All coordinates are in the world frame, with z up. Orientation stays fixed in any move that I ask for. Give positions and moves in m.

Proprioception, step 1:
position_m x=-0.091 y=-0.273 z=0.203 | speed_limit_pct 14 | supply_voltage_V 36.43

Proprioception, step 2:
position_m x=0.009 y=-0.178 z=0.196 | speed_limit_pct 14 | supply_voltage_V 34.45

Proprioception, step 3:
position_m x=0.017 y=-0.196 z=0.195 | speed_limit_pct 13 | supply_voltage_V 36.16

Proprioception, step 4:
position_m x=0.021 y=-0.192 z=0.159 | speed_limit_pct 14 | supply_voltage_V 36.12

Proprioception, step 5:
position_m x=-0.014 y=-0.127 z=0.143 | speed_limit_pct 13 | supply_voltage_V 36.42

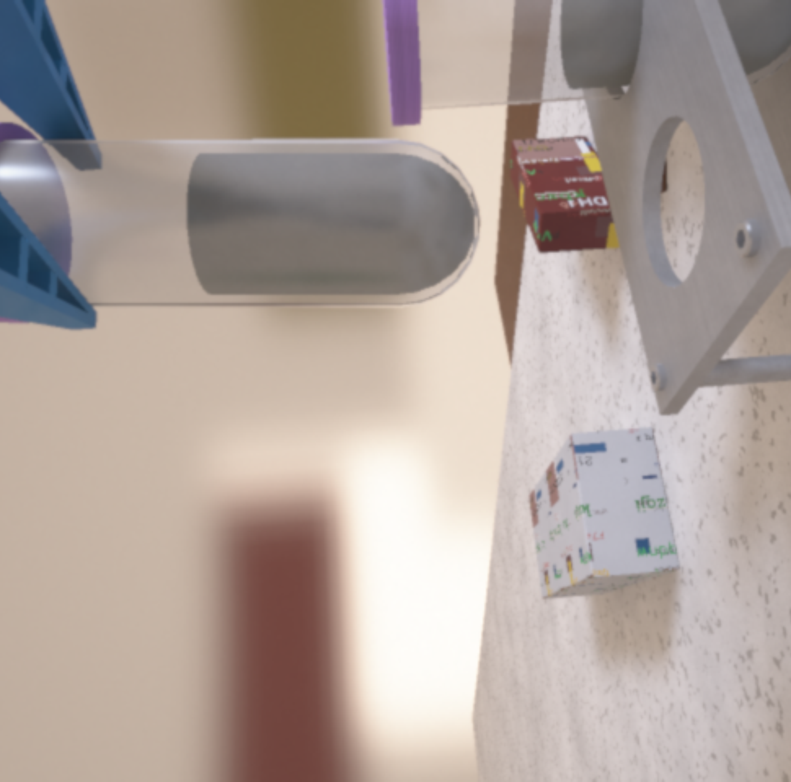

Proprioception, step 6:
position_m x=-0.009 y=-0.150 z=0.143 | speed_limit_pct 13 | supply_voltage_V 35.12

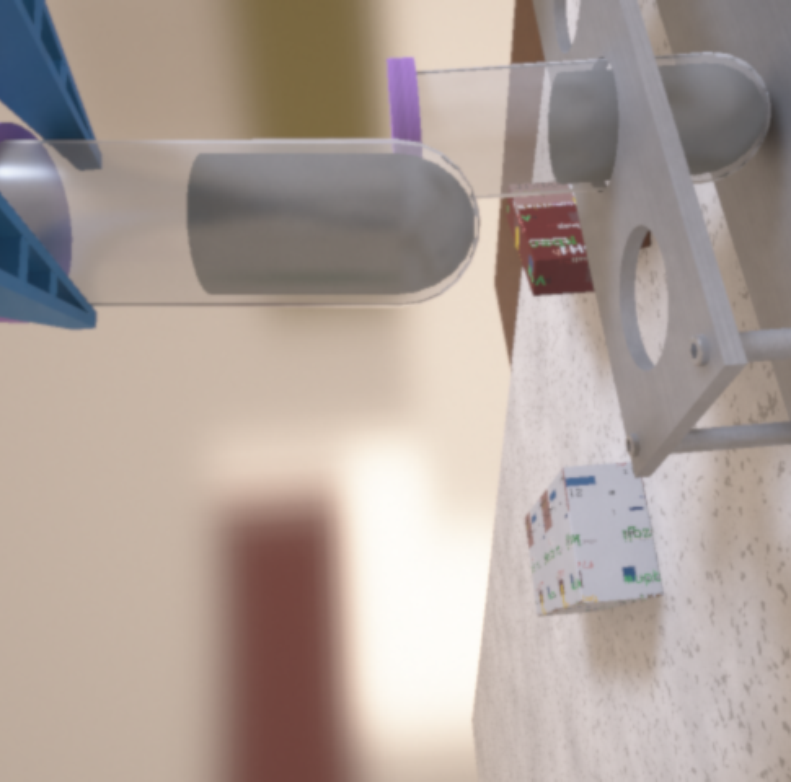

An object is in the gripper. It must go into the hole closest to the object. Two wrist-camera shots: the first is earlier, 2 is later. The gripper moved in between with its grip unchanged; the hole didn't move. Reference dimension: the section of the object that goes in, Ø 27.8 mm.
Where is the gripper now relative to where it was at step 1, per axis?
x=0.082 y=0.123 z=-0.060
